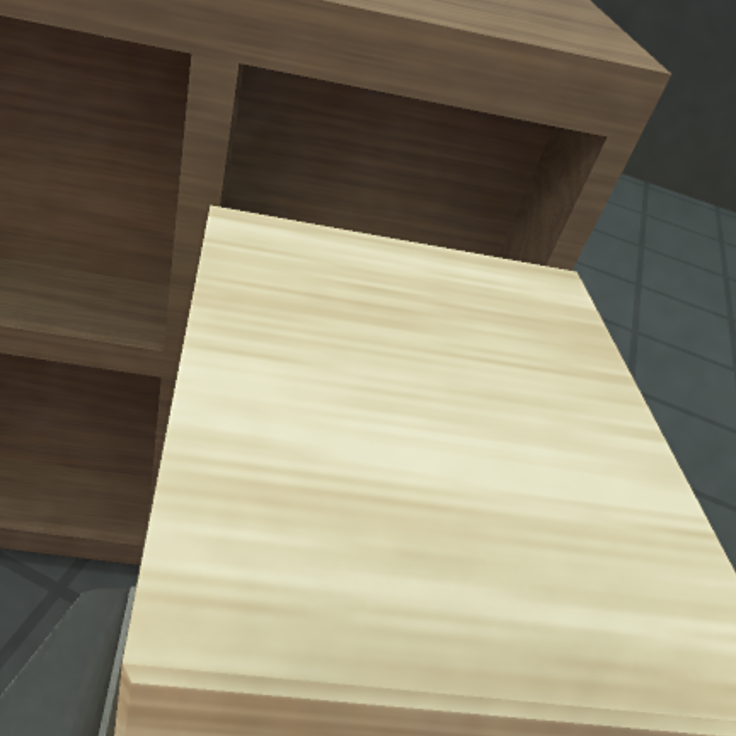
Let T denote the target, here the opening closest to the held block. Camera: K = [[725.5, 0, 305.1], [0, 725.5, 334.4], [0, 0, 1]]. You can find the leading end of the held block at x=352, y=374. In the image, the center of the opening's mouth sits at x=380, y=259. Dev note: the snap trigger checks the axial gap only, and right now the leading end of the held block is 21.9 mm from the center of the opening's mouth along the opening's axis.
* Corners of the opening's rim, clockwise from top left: x=239, y=63, x=607, y=136, x=481, y=400, x=199, y=356
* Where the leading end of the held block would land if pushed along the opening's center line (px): x=348, y=298
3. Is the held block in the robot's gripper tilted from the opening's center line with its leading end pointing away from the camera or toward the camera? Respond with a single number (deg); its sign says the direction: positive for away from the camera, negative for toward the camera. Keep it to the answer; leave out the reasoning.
-1
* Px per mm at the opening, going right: 5.5
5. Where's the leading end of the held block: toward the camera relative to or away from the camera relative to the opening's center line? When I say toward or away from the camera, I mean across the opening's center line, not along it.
Away
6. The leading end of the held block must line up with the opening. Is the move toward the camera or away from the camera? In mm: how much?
Toward, 8 mm
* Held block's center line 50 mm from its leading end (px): x=377, y=667
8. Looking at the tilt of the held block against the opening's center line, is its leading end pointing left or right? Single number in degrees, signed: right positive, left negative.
-1
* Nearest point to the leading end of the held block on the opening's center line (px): x=388, y=333
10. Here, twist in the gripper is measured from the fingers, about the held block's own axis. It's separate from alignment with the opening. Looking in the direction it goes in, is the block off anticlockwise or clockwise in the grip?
clockwise
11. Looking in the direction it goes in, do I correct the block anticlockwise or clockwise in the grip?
anticlockwise
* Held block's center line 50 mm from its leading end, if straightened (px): x=367, y=665
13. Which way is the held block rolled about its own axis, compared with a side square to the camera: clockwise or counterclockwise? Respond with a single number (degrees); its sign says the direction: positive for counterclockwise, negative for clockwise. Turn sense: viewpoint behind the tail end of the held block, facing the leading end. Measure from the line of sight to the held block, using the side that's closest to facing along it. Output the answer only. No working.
-18
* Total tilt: 1°
